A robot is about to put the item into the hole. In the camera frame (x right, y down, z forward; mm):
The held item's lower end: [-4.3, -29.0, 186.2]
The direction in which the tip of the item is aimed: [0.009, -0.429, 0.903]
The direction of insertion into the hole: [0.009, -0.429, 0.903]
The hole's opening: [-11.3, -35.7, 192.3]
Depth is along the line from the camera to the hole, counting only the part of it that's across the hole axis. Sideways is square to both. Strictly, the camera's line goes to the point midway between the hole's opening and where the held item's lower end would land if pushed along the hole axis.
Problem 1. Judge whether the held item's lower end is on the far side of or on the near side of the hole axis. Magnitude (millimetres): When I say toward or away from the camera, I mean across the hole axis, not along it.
far side, 2 mm
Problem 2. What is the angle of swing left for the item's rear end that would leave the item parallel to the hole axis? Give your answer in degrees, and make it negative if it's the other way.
0.0
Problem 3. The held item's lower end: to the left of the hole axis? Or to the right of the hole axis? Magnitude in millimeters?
right, 8 mm
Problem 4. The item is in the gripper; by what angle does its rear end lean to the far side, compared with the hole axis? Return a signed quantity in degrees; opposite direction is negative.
0.0
